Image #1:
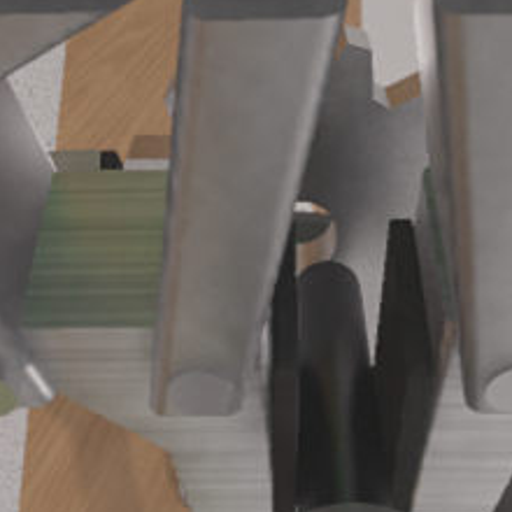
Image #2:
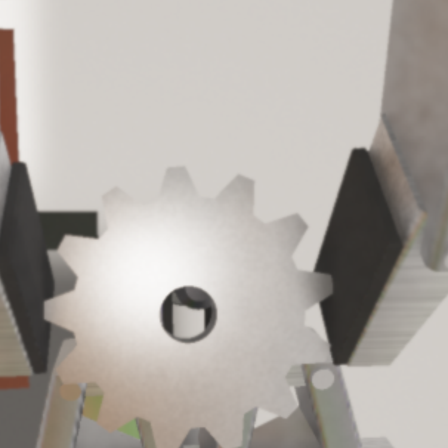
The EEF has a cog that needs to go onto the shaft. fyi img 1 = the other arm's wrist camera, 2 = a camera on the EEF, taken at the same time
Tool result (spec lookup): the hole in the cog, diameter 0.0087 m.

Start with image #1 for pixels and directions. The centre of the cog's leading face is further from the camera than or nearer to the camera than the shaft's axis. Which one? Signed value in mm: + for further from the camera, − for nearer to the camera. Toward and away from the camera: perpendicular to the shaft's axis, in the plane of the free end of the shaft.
-3.6
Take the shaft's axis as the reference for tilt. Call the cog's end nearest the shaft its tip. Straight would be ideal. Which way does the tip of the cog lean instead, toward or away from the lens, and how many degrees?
Toward the lens, 2.1°
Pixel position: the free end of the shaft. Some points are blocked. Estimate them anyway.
(325, 285)
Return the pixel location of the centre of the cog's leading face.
(300, 238)
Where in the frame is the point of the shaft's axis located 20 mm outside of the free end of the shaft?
(319, 208)
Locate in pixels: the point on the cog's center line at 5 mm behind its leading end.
(299, 220)
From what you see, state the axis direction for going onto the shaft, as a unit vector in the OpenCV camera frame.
[-0.01, 0.67, -0.75]
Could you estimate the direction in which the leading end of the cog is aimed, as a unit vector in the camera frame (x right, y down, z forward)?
[-0.02, 0.64, -0.77]
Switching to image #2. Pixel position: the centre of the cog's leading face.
(185, 311)
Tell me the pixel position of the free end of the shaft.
(199, 287)
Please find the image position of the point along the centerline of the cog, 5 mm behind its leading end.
(187, 313)
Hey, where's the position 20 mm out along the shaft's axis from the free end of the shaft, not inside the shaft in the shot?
(211, 296)
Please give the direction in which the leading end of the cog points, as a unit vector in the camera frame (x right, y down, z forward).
[0.03, -0.11, 0.99]
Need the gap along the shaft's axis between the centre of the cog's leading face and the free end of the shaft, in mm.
5.0 mm
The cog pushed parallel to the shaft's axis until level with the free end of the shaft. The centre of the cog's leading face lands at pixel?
(183, 308)
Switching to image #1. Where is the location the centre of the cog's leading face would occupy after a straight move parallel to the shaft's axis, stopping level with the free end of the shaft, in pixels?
(301, 258)
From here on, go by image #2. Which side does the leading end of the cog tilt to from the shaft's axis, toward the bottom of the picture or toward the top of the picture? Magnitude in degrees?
Down, 2.1 degrees
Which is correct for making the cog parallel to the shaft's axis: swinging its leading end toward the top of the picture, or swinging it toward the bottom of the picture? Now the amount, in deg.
Up, 2.1 degrees
